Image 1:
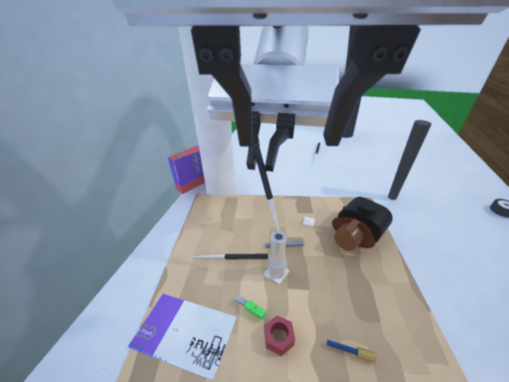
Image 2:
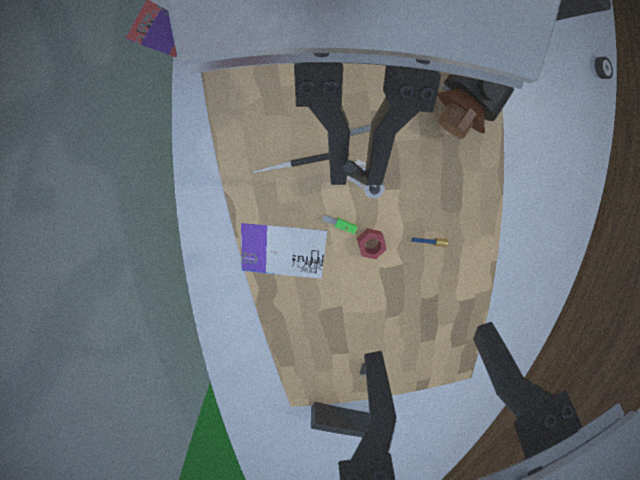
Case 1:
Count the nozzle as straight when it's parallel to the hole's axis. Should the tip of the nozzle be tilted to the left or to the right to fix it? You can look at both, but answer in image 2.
The tip should be tilted to the left.
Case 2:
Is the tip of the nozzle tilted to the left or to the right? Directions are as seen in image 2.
The tip is tilted to the right.
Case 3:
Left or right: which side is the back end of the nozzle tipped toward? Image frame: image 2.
Left
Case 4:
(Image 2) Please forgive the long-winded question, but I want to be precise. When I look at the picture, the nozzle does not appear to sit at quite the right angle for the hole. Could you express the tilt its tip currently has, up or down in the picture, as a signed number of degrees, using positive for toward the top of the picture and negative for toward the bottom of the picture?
-17°
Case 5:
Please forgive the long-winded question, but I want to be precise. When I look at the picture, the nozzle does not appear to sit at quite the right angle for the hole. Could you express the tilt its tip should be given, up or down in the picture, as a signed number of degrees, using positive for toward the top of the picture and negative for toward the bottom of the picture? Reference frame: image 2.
+17°
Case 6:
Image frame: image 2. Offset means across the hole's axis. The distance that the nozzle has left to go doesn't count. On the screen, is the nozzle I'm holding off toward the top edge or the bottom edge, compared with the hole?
top
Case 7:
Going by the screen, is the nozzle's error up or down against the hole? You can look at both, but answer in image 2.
The error is up on the screen.
